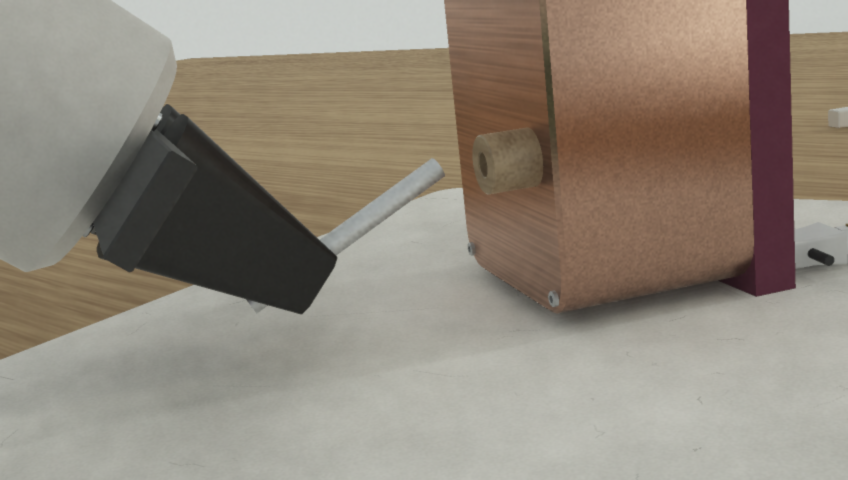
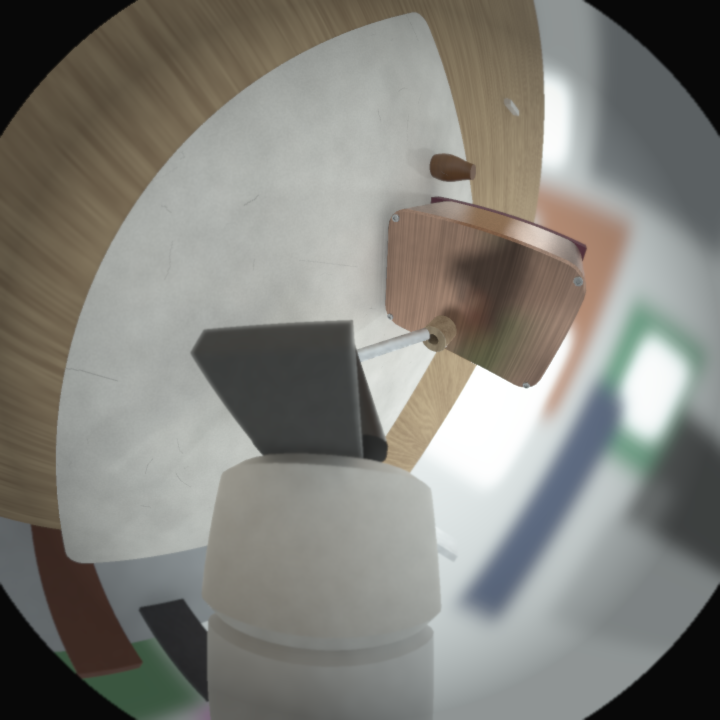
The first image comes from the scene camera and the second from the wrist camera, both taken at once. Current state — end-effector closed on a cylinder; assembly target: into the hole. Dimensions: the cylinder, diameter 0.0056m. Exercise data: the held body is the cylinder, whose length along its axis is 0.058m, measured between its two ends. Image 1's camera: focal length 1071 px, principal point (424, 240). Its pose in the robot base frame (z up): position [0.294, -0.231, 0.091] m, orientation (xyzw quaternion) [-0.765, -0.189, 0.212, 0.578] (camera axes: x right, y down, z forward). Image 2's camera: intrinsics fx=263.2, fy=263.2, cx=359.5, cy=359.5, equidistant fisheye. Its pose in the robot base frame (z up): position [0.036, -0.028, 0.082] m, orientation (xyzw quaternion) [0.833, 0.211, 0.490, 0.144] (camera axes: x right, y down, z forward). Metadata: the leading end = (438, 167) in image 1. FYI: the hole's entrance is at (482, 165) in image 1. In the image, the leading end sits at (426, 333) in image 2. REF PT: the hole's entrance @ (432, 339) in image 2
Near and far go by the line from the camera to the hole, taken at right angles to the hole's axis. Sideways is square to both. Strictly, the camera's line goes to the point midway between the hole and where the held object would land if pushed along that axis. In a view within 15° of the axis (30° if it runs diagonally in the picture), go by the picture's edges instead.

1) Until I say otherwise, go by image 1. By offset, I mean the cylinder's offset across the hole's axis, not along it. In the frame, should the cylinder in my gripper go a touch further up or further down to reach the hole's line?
down

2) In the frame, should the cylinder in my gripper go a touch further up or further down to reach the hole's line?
down

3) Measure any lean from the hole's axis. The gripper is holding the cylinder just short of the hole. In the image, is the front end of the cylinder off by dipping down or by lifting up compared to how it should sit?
up

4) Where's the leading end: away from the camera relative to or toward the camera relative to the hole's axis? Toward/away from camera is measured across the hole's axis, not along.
Away

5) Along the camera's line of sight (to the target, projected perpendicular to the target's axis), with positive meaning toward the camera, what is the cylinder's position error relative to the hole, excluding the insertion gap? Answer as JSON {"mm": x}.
{"mm": -8.7}

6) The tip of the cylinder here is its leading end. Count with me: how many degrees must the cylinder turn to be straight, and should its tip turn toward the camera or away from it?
3 degrees, away from the camera.

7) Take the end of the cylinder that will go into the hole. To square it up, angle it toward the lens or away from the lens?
Away from the lens
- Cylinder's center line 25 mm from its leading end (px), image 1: (358, 225)
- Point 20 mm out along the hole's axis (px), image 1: (405, 177)
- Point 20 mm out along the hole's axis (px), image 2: (411, 361)
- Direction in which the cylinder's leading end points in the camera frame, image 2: [0.92, -0.31, 0.25]
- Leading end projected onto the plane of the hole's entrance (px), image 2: (434, 325)
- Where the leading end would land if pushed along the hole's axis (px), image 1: (470, 162)

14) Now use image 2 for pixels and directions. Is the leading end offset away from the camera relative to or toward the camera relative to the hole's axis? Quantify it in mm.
7.7 mm toward

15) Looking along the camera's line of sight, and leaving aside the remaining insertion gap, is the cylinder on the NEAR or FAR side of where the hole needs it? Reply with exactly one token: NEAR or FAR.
NEAR
